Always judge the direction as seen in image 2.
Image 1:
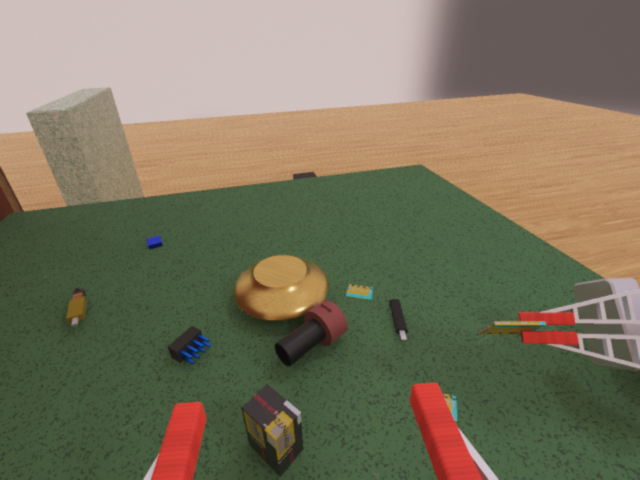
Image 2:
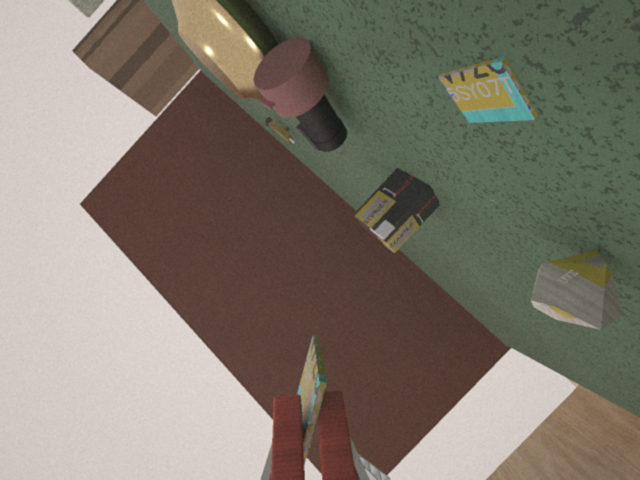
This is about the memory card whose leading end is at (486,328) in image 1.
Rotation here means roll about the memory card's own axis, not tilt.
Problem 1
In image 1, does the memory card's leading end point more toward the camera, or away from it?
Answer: toward
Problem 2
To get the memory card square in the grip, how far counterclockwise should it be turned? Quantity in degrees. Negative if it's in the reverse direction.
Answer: +17.9
